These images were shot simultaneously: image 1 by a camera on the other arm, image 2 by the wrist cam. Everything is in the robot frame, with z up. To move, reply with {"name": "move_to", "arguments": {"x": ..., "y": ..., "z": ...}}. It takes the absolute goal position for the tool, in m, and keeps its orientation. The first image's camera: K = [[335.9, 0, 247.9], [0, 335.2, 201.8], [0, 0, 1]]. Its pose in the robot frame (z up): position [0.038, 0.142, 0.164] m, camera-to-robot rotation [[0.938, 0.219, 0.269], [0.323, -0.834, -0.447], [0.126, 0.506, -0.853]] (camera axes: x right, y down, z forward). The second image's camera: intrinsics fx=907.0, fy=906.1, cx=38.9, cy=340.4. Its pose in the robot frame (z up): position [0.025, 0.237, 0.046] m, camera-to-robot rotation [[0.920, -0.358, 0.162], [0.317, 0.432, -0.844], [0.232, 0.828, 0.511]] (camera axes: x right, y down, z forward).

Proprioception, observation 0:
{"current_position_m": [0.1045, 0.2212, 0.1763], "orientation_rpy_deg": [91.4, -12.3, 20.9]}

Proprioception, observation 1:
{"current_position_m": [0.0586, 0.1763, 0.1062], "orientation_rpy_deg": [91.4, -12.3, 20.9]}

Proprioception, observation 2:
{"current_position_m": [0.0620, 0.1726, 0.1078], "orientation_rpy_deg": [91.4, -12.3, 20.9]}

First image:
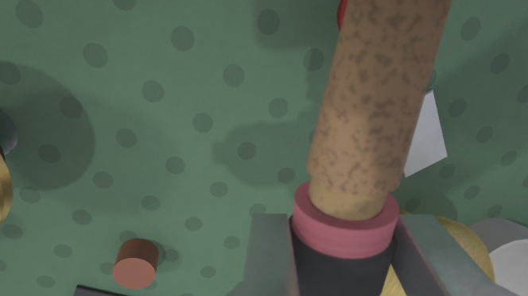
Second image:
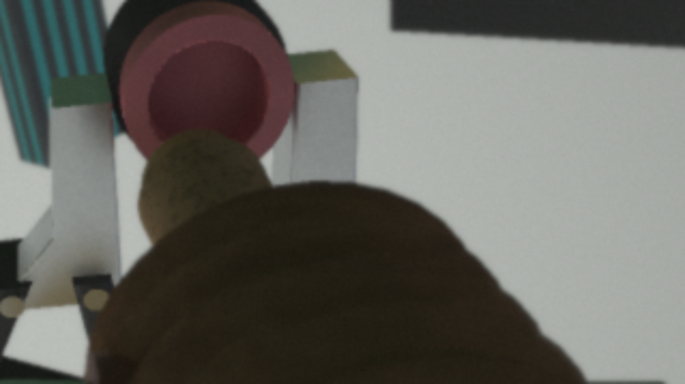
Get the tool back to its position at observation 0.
{"name": "move_to", "arguments": {"x": 0.1045, "y": 0.2212, "z": 0.1763}}
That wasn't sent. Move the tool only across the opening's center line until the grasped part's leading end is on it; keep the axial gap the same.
{"name": "move_to", "arguments": {"x": 0.0663, "y": 0.1744, "z": 0.0989}}
